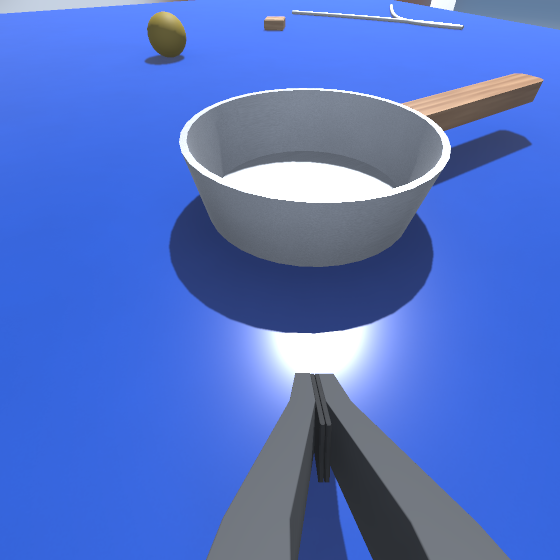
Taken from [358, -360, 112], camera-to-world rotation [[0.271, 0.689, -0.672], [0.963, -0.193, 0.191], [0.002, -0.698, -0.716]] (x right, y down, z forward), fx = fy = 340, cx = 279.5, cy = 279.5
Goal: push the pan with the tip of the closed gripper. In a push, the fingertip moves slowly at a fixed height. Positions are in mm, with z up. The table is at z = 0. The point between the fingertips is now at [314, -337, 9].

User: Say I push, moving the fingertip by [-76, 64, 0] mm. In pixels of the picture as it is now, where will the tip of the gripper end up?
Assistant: [382, 224]

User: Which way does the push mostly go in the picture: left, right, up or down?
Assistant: up

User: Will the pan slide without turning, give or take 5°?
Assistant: No.
